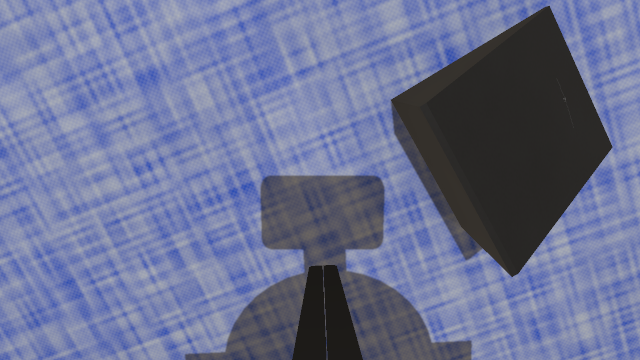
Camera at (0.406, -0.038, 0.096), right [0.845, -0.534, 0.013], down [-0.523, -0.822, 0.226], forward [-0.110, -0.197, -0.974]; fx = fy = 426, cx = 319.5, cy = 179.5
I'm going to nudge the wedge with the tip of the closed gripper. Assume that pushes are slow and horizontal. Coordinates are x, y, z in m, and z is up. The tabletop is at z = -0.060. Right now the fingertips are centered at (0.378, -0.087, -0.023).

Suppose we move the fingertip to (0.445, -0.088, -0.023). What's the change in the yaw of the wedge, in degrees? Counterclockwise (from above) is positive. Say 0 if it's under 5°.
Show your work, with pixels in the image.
The push goes from (323, 270) to (525, 156).
In the image, it goes mostly right.
The center of mass is at (495, 141). Projected to the push's height, it's at (528, 152).
The push's line passes through the center of mass.
Pushing right, through the center of mass, slides it with almost no turn.
Answer: 0
